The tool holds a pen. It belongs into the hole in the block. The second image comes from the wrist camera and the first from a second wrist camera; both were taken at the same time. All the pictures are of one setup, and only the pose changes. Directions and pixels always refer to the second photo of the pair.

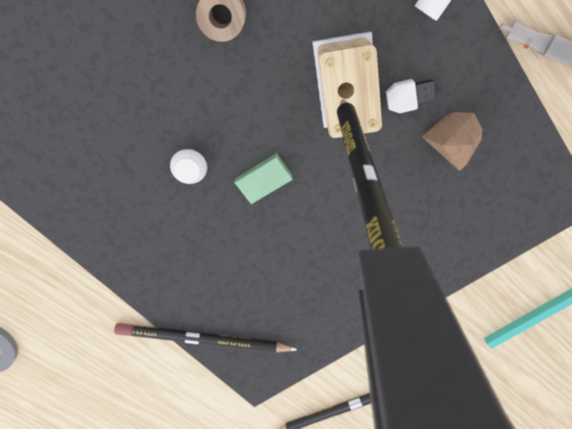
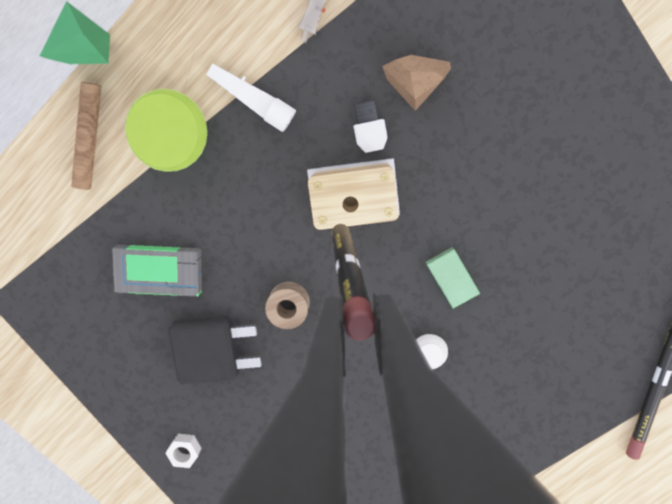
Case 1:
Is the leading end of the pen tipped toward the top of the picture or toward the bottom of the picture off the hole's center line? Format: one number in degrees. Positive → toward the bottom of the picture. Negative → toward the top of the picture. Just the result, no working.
0
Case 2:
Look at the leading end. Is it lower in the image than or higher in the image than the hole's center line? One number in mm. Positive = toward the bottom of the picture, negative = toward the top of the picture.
6
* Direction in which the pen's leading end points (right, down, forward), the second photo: [-0.04, -0.24, 0.97]

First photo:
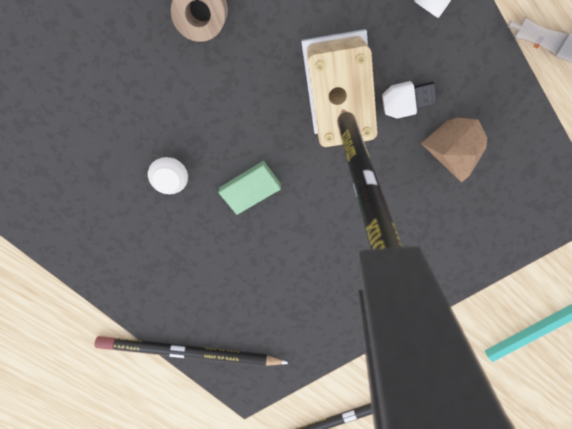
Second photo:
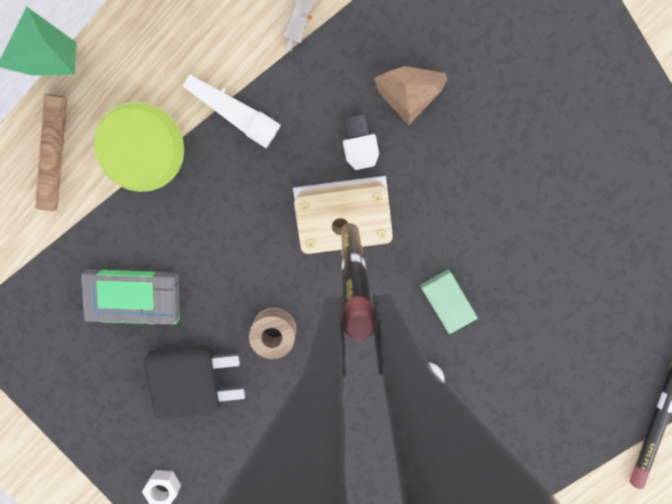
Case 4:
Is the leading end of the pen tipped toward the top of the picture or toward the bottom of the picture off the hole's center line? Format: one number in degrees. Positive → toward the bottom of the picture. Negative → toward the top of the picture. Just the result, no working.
0
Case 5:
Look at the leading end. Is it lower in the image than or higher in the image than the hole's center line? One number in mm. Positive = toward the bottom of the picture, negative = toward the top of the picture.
-2
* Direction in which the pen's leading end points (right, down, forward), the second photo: [0.00, -0.24, 0.97]

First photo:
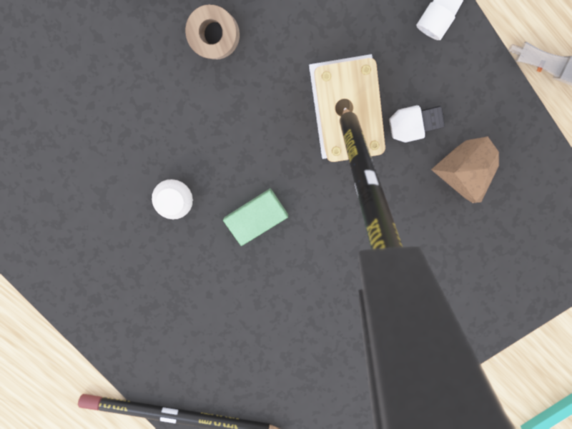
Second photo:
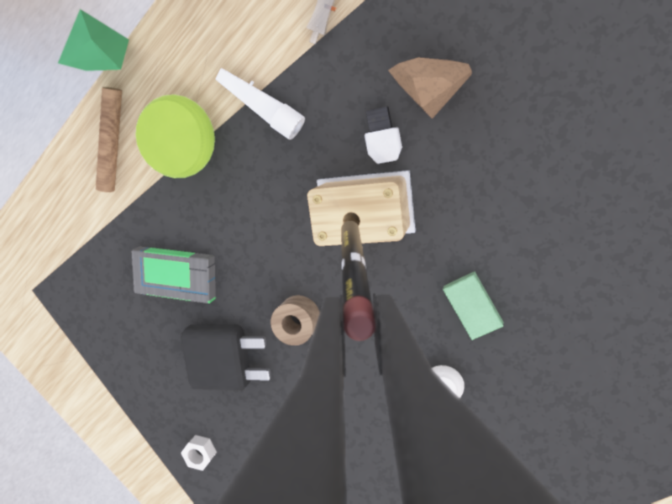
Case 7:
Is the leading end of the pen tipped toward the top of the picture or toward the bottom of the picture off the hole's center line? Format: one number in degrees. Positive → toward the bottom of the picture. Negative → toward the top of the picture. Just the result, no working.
1
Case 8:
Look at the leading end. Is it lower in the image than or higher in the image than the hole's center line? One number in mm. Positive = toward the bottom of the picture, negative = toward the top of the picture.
0
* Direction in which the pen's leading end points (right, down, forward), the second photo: [0.00, -0.25, 0.97]

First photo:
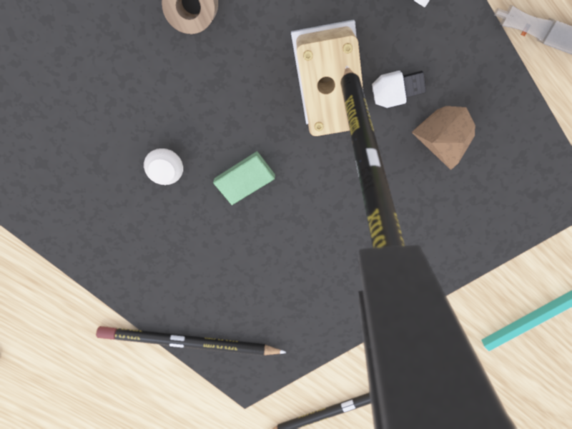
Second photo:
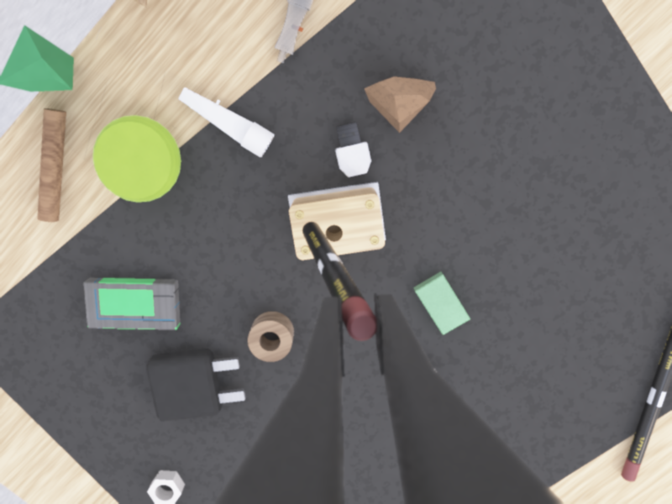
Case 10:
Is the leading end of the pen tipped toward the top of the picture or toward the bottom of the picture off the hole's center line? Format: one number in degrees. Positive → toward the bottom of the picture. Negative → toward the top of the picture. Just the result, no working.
0
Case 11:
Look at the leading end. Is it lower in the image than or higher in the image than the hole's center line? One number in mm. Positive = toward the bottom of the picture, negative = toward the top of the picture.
-9
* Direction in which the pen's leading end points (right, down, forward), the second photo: [-0.15, -0.25, 0.96]

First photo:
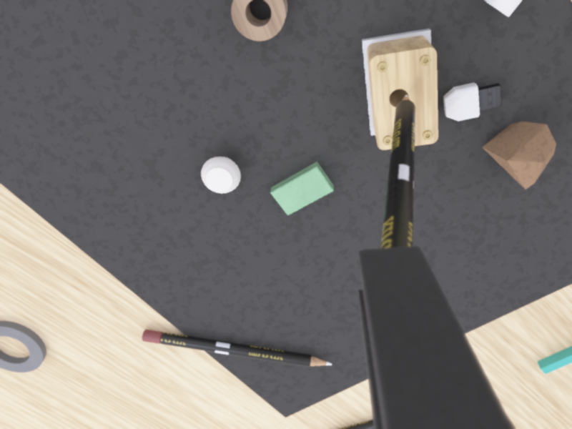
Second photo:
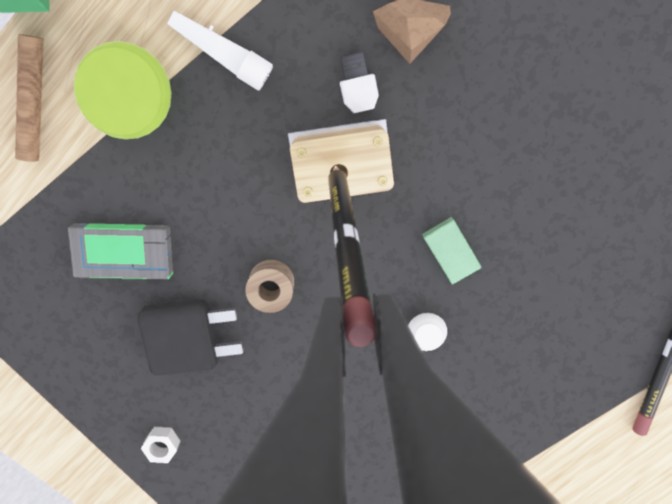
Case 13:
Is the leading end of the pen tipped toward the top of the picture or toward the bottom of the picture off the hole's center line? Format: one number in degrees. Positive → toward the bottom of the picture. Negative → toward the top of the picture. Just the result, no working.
-9
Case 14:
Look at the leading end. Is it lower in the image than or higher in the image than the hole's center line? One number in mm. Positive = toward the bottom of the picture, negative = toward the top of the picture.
-3
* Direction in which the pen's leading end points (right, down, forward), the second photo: [-0.05, -0.45, 0.89]
